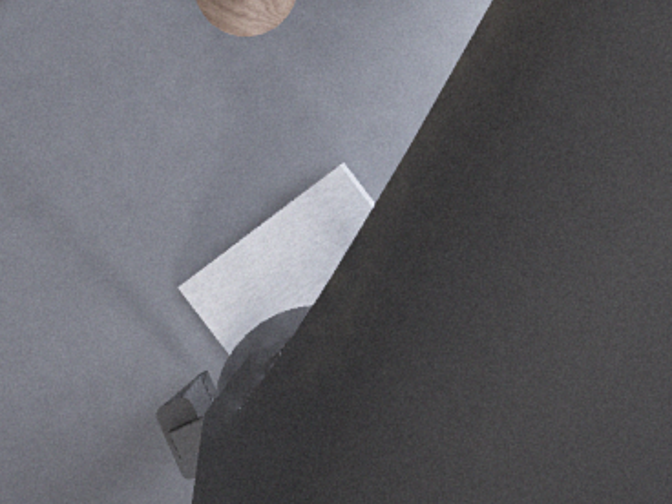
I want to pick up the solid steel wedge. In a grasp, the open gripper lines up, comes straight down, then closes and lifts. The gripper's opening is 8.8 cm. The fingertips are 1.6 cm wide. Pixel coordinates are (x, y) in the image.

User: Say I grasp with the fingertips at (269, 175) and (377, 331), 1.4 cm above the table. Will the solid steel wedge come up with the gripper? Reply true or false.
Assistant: true
